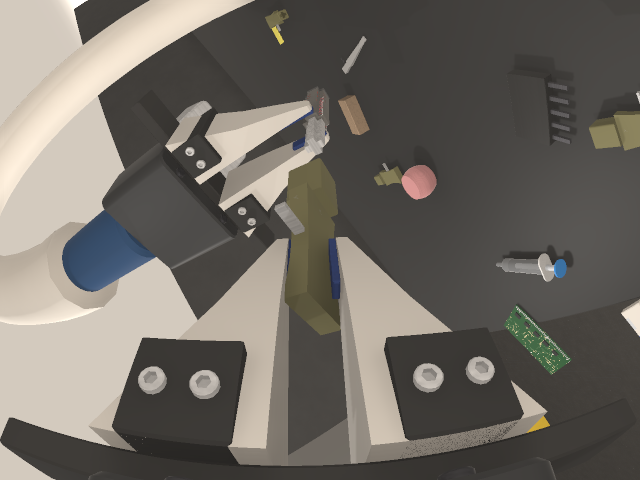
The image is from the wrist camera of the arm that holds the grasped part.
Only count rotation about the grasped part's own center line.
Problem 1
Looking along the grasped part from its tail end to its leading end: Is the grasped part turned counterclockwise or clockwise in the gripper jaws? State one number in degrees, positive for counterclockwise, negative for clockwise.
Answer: +27
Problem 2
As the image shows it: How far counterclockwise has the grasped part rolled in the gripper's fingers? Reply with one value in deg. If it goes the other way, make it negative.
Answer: +27
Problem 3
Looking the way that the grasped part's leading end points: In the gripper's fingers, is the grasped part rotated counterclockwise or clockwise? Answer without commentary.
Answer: Counterclockwise
